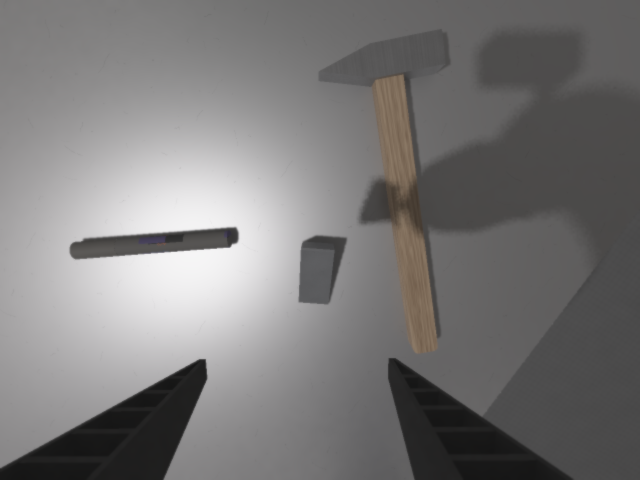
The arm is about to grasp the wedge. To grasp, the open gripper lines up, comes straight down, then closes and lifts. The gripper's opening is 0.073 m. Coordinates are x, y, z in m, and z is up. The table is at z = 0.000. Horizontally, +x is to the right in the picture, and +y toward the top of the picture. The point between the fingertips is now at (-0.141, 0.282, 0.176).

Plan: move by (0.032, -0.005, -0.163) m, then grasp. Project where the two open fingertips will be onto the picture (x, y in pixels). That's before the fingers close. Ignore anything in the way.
(305, 268) and (386, 268)

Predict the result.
A finger hits the wedge on the way in.

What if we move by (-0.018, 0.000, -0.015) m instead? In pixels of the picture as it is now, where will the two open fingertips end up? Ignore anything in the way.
(179, 349) and (342, 348)

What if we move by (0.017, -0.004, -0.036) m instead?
(264, 334) and (406, 333)

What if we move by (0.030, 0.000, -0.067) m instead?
(294, 305) and (414, 304)

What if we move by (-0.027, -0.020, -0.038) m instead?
(182, 361) and (320, 360)

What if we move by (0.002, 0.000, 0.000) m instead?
(212, 368) and (393, 367)

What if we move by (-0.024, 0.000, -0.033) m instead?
(181, 331) and (327, 330)

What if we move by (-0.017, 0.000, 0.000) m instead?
(164, 368) and (345, 367)

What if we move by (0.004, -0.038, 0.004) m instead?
(219, 459) and (396, 458)
